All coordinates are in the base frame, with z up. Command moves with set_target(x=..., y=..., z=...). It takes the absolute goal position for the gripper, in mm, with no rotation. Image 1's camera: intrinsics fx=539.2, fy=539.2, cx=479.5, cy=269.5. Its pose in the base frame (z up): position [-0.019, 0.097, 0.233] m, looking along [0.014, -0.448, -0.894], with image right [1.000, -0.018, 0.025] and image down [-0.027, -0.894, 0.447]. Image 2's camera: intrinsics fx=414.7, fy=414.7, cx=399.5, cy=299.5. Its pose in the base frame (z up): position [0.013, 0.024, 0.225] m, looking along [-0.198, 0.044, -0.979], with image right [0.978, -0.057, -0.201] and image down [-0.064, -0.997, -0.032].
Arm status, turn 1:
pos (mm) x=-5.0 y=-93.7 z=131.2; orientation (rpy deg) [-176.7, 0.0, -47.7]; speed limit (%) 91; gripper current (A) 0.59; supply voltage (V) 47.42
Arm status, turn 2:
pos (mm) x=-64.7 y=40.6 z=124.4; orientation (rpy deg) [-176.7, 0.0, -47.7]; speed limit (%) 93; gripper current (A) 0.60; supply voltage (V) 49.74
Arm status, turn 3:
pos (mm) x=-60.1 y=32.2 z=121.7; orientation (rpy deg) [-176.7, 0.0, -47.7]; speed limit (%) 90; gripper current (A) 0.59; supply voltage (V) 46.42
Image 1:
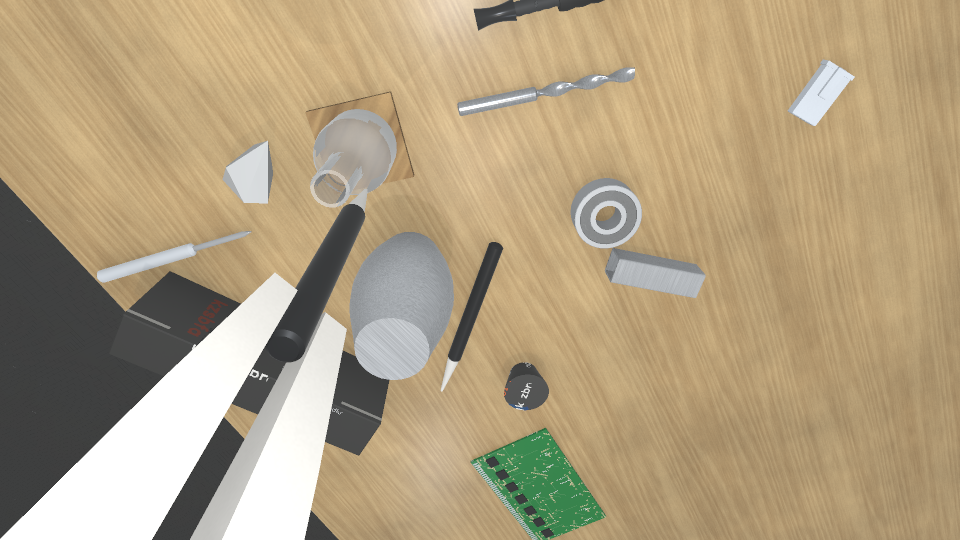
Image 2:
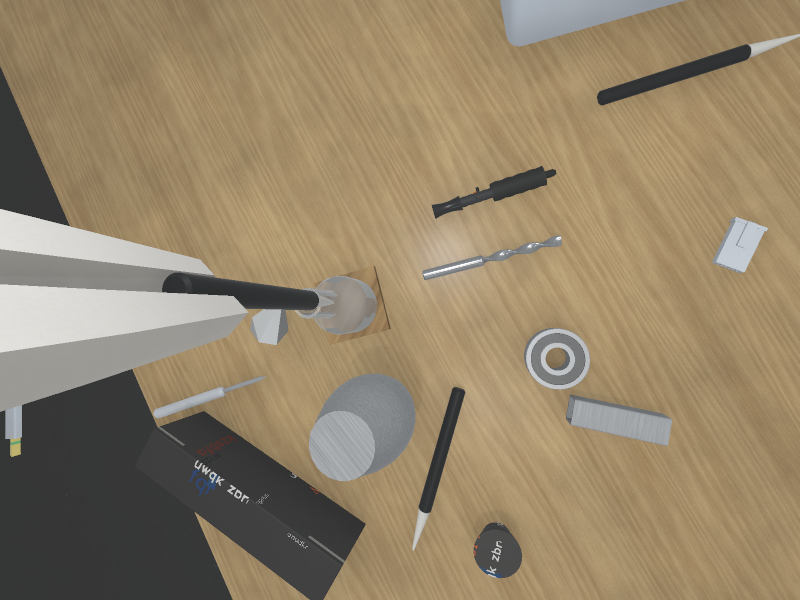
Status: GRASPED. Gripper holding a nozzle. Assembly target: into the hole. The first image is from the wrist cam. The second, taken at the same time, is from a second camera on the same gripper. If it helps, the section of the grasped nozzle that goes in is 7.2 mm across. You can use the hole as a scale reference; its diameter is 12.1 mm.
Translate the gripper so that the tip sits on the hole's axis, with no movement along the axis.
set_target(x=-74.0, y=32.8, z=121.7)

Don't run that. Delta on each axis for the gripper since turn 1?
x=-55.1 y=125.9 z=-9.5

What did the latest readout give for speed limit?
90%

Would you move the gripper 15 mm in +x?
set_target(x=-45.1, y=32.2, z=121.7)
